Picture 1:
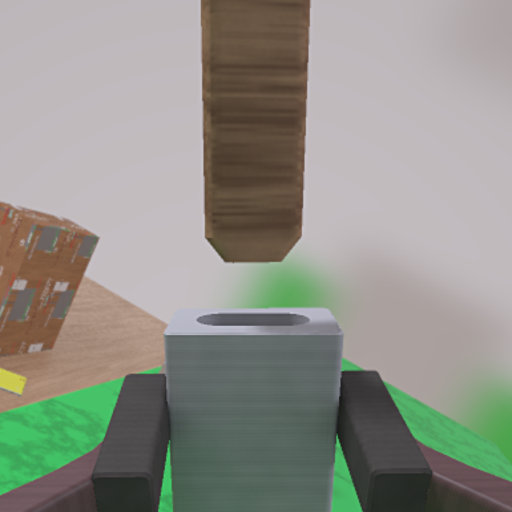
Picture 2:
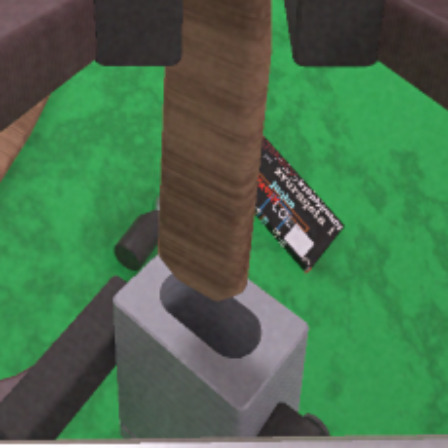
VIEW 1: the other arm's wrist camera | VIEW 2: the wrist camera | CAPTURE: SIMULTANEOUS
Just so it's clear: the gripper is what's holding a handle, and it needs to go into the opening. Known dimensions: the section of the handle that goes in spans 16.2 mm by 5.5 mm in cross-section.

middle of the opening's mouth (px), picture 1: (252, 319)
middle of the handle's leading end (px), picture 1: (253, 261)
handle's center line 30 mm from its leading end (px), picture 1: (255, 56)
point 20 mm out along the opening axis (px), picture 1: (253, 200)
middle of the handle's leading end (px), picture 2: (200, 282)
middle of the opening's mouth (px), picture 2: (209, 311)
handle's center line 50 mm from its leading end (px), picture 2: (217, 37)
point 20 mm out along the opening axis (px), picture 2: (212, 233)
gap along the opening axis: 10.4 mm
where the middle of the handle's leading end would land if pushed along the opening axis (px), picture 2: (199, 322)
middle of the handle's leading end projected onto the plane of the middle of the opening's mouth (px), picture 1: (252, 322)

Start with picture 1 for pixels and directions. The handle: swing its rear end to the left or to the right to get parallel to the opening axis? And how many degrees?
0°

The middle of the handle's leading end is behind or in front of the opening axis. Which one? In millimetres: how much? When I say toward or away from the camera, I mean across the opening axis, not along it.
in front, 2.6 mm

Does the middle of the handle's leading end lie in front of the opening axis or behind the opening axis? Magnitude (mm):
in front, 2.6 mm

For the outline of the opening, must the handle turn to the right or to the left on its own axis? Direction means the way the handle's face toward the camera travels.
left

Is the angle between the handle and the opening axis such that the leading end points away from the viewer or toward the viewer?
toward

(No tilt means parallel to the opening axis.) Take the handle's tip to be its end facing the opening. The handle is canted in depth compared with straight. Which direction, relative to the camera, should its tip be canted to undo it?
Away from the camera
